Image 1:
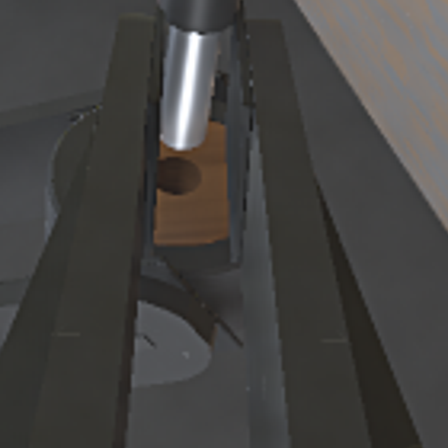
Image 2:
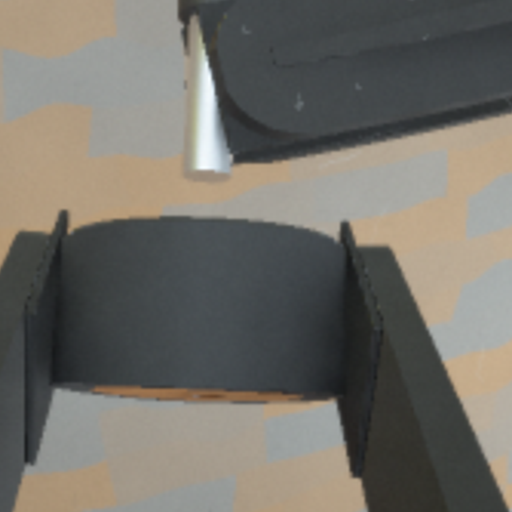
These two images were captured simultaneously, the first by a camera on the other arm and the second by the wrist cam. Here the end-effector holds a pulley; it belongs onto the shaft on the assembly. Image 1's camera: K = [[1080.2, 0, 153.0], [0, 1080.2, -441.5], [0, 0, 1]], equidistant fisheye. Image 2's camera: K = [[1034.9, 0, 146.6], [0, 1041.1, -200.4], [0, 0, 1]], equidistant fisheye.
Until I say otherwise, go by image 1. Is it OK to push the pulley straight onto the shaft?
Yes. It's lined up and straight, so guide it straight on.
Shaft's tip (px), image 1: [181, 131]
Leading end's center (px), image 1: [175, 175]
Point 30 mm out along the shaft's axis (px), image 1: [165, 247]
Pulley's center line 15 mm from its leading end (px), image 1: [167, 231]
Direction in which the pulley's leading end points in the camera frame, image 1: [0.08, -0.96, -0.29]
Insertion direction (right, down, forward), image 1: [0.08, -0.96, -0.29]
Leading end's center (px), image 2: [203, 246]
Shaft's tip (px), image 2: [206, 176]
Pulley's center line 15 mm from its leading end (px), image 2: [198, 349]
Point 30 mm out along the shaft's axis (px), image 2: [197, 380]
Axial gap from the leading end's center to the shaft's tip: 10.5 mm
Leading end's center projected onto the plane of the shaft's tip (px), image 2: [206, 176]
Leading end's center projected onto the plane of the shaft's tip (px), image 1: [181, 131]
